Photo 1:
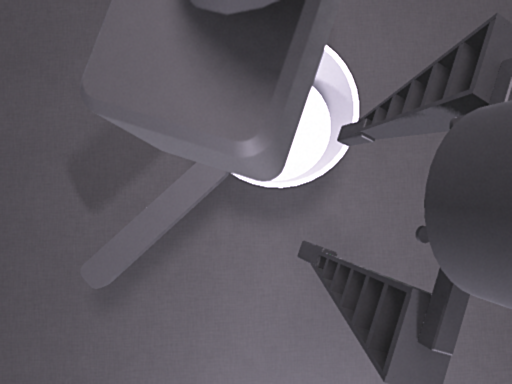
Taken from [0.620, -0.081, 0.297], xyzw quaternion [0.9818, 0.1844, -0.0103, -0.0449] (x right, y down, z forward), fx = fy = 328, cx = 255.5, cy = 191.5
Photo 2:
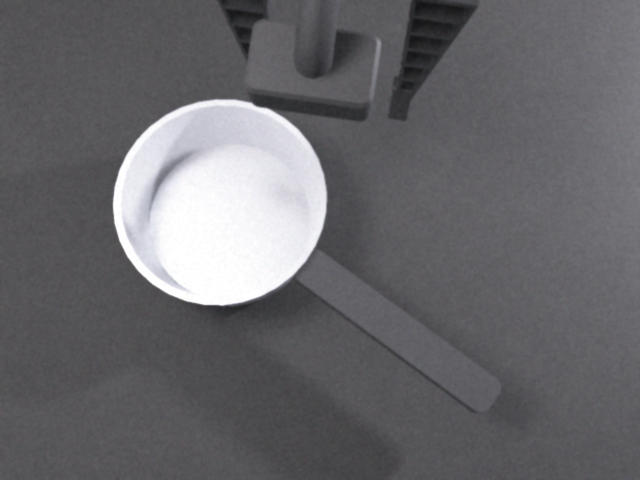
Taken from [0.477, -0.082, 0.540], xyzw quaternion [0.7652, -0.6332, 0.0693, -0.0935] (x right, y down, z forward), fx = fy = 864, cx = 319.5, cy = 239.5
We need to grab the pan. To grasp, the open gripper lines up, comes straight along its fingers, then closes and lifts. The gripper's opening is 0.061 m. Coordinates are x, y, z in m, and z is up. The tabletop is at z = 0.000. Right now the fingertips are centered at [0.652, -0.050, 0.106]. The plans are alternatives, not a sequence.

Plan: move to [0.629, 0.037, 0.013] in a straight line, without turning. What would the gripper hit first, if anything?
The pan

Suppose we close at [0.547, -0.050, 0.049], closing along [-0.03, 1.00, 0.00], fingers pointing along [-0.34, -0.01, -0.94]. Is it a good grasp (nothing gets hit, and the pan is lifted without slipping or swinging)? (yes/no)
no

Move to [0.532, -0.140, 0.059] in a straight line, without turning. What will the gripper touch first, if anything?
Nothing
